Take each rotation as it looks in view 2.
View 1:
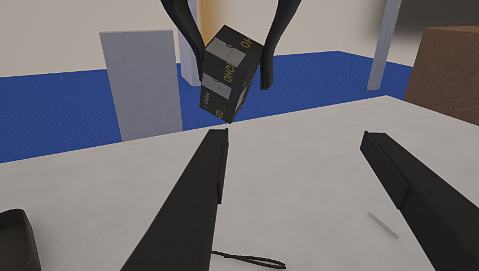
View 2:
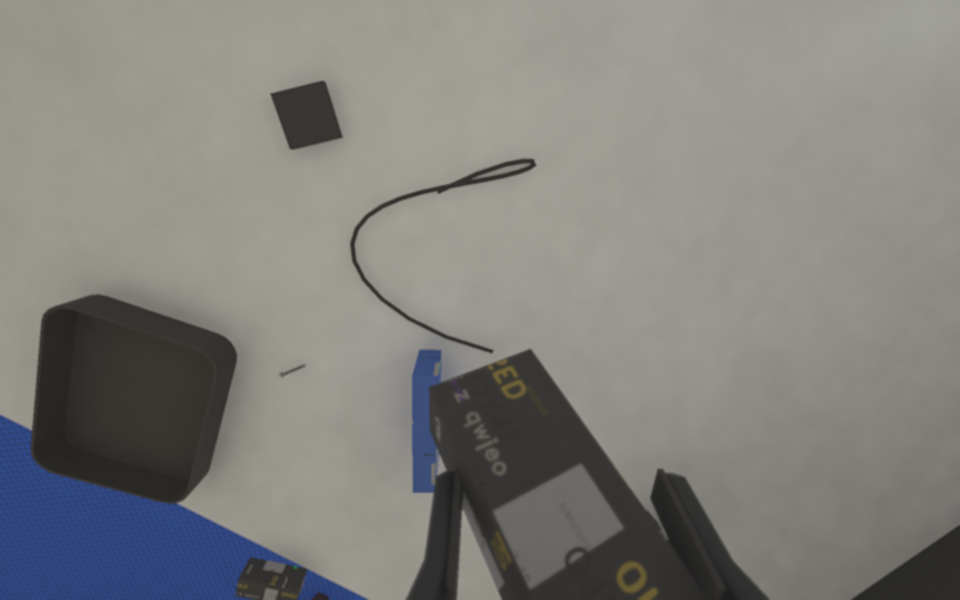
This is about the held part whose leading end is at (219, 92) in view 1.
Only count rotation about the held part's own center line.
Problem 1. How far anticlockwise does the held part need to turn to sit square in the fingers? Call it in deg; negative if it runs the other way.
-27.4
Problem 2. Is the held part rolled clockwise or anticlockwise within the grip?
Anticlockwise
